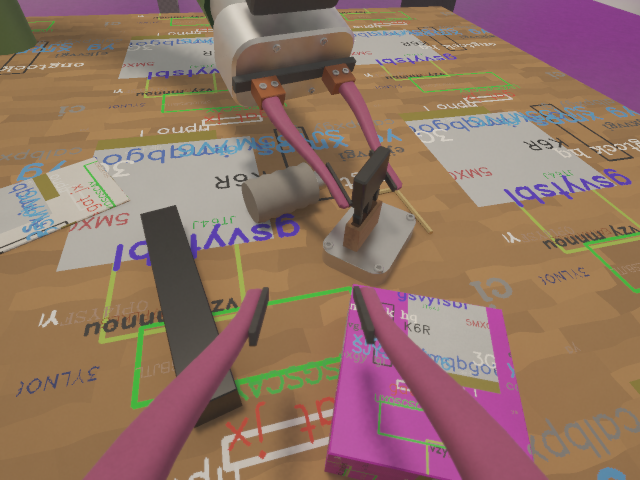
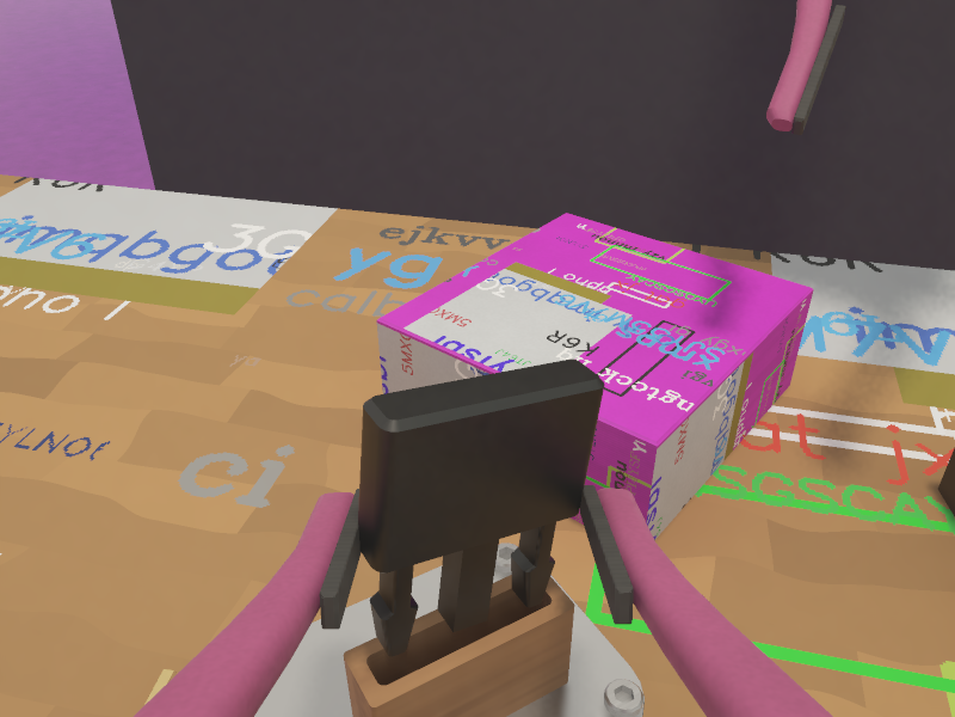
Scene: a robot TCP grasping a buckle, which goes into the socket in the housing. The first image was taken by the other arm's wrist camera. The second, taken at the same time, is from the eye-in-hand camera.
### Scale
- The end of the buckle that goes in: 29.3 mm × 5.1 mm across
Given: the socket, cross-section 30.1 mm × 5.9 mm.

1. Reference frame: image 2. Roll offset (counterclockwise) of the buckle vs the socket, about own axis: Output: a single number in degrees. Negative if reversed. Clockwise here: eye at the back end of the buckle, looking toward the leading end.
-1
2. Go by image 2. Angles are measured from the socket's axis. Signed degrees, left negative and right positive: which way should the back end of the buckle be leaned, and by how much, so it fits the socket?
-7°
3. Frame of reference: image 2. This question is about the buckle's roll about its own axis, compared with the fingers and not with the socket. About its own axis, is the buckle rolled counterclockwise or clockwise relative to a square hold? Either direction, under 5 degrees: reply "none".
counterclockwise
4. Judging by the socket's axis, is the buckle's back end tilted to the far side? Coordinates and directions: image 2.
yes
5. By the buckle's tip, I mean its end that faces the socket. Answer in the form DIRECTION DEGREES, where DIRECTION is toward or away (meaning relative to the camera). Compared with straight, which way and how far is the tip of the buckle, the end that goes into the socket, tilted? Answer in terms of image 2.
toward 6
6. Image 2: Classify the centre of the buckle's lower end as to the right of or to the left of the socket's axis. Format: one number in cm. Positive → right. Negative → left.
0.00
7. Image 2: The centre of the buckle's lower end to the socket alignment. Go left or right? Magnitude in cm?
0.00 cm
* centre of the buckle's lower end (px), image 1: (365, 209)
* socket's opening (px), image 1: (364, 212)
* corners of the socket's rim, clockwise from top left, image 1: (370, 198), (378, 202), (358, 228), (350, 224)
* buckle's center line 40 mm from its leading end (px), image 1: (373, 163)
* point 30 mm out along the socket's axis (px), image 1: (371, 175)
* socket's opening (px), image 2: (462, 629)
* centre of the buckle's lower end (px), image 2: (461, 617)
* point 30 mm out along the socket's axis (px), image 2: (458, 481)
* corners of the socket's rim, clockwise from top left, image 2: (363, 658), (534, 577), (554, 602), (380, 688)
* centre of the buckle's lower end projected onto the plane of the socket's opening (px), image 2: (462, 628)
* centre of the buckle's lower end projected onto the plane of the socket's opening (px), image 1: (364, 212)
